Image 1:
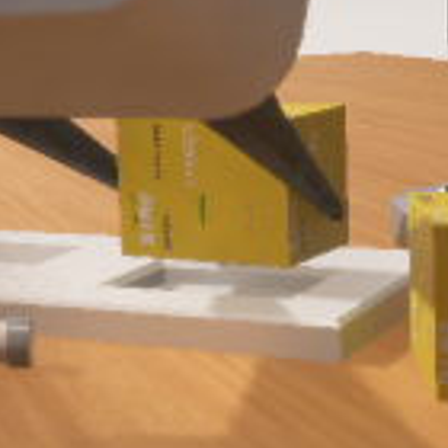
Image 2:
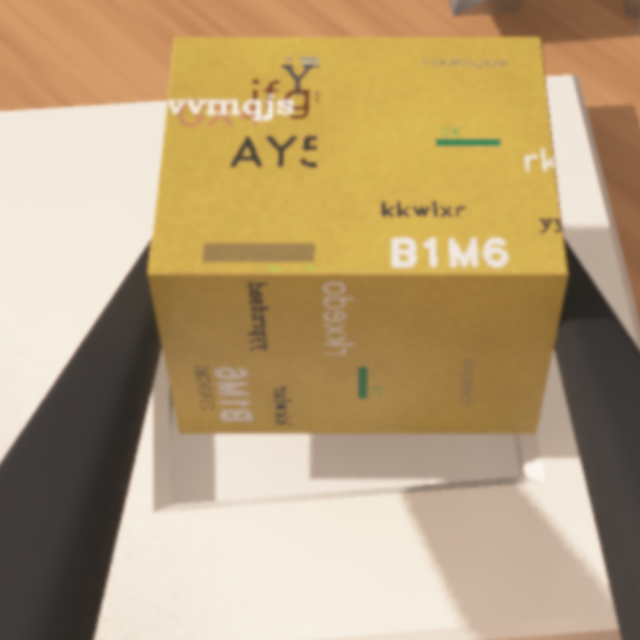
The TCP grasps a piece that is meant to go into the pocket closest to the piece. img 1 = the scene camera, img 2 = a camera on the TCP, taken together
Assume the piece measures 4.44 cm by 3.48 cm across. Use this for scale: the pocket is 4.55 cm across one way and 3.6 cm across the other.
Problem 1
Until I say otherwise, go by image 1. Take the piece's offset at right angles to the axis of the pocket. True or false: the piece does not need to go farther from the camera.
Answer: True
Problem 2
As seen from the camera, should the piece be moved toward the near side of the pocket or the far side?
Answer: near
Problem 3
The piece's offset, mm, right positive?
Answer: 4 mm
